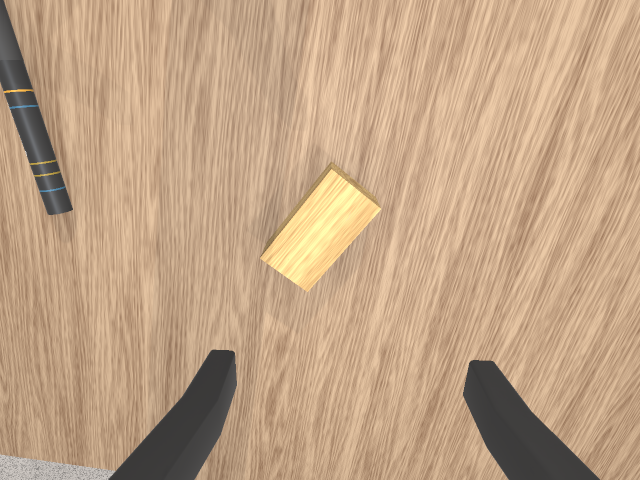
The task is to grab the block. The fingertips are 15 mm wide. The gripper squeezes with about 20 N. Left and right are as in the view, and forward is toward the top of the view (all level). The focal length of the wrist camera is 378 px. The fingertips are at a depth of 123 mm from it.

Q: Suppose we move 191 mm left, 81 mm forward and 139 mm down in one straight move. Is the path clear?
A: Yes.
